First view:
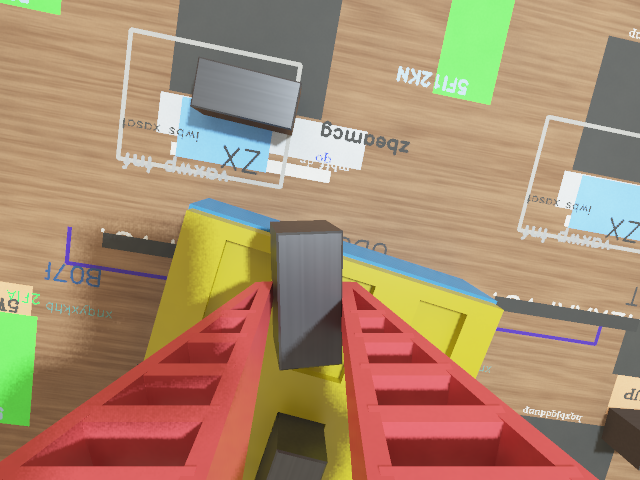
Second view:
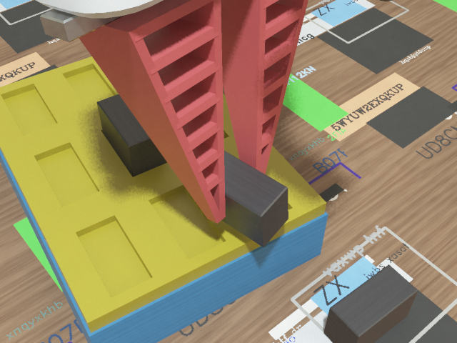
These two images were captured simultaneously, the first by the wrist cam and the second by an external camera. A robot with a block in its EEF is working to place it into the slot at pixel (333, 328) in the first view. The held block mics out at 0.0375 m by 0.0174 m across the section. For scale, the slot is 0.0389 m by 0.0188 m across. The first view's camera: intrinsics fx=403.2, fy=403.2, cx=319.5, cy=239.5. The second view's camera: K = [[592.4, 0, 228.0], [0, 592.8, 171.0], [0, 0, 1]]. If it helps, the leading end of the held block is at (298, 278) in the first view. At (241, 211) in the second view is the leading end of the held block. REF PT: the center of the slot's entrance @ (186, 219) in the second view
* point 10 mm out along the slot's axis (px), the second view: (184, 205)

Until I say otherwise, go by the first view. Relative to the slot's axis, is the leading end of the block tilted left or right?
left

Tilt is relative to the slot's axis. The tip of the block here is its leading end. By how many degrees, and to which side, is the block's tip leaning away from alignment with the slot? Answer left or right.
7 degrees, left
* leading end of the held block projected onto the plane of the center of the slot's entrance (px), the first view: (298, 270)
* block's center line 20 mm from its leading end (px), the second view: (237, 184)
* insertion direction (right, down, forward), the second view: [0.00, 0.68, 0.73]
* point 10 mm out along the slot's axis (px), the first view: (336, 340)
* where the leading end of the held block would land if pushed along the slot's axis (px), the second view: (240, 228)
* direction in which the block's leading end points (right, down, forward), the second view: [0.09, 0.61, 0.79]
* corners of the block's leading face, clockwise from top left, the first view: (271, 223), (323, 221), (323, 330), (274, 334)

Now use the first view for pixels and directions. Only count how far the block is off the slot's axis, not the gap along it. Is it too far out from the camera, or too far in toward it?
Too far in toward the camera, 23.7 mm.

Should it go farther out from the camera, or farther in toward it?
Farther out from the camera, 23.7 mm.

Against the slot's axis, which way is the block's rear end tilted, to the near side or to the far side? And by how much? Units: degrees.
far side, 2 deg

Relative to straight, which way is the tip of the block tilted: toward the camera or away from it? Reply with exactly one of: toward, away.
toward

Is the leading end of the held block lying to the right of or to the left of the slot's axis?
left

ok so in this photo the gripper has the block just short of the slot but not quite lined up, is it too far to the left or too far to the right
too far to the left
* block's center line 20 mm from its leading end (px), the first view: (308, 298)
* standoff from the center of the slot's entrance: 11.4 mm

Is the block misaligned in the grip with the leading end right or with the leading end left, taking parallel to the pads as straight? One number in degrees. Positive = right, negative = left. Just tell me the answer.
-11

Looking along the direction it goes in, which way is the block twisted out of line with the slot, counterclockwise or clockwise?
It's twisted 19° counterclockwise out of line.

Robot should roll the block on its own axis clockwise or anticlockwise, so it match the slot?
clockwise
